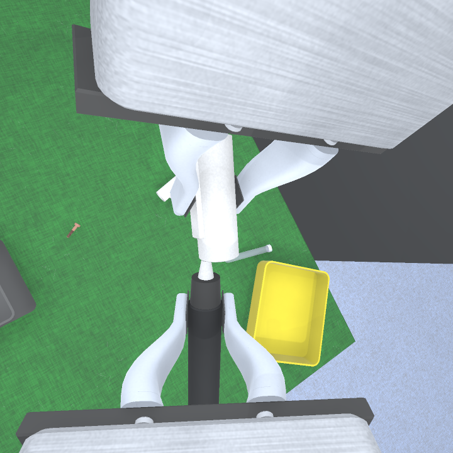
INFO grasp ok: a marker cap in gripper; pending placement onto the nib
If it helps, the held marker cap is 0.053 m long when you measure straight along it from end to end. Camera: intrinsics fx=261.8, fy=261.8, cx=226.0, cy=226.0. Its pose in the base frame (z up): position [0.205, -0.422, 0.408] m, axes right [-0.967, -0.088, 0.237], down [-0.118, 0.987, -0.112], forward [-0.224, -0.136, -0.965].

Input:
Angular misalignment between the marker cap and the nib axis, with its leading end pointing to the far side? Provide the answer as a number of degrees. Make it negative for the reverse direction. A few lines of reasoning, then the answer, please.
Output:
If it were straight, the marker cap would be seen about 70° from end-on
It's seen about 72° from end-on
Its rear end leans 72 - 70 = 2° to the far side, so its leading end points to the near side
So: -2
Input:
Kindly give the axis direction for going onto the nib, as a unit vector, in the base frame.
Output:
[-0.13, 0.93, -0.34]
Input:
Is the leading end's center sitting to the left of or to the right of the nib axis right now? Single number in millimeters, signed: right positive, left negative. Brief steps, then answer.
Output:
Leading end at (219, 255), nib at (206, 259)
Gap along the axis ≈ 1.1 mm
Pushed straight on, it lands at (218, 257)
Its miss has a component of 12.6 px right
Scale that way ≈ 2.16 px/mm
Offset = 12.6 / 2.16 = 5.8 mm
So: 5.8
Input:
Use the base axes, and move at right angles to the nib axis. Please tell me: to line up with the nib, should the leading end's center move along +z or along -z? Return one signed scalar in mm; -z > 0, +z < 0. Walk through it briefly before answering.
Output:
Move right ≈ -5.8 mm, along [-0.98, -0.07, 0.19]
Move to the far side ≈ -2.8 mm, along [-0.15, -0.36, -0.92]
z: -5.8 × 0.19 + -2.8 × -0.92 = 1.5 mm
So: -1.5
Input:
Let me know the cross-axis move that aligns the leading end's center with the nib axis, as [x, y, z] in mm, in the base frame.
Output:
[6.1, 1.4, 1.5]
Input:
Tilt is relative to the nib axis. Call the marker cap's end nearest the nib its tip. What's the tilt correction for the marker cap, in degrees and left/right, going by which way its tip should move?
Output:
6° left
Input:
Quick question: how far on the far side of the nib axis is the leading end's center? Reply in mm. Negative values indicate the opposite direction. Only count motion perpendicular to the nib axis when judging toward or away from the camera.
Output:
2.8
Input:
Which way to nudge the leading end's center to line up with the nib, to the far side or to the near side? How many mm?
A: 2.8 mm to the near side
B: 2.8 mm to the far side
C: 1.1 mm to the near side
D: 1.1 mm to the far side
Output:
A
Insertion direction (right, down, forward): [-0.04, 0.97, 0.23]
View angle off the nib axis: 69 deg
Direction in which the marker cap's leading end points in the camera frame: [0.07, 0.98, 0.20]
